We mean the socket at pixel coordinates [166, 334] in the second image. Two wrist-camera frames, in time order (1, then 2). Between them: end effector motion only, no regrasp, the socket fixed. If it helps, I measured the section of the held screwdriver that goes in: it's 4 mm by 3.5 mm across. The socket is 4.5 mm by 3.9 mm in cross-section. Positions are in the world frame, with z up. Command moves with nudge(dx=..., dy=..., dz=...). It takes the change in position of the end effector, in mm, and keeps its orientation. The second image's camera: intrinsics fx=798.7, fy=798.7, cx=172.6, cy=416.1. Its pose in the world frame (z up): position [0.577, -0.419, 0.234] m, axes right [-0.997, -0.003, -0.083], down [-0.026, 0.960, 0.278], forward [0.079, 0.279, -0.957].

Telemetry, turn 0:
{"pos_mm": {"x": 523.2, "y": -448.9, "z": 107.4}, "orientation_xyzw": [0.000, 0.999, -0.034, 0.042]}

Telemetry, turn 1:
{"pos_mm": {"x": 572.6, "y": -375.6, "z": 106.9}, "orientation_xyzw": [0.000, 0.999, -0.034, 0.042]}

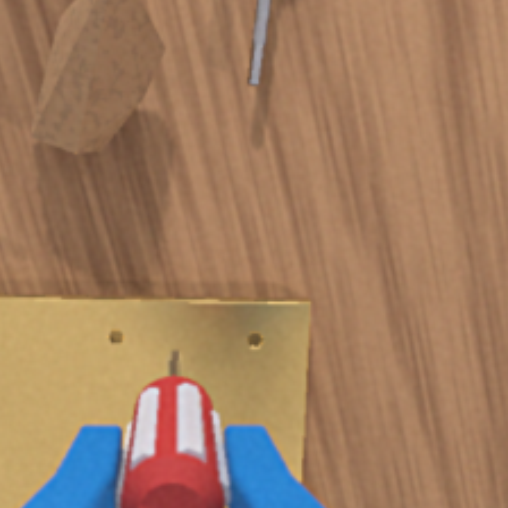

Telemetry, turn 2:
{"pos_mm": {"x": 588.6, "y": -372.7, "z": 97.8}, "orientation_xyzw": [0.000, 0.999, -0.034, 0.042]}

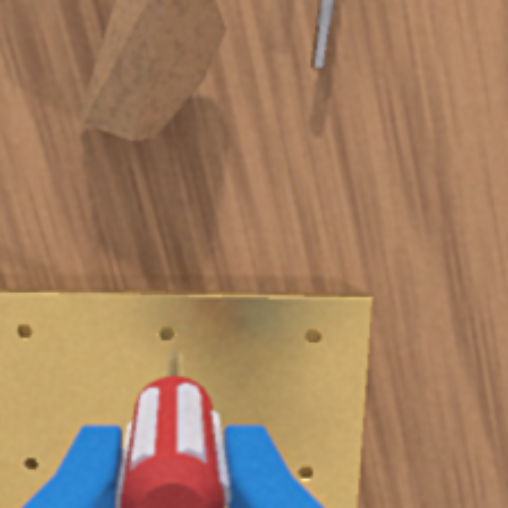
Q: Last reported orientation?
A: [0.000, 0.999, -0.034, 0.042]
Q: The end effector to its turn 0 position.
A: nudge(dx=-65.4, dy=-76.2, dz=9.6)
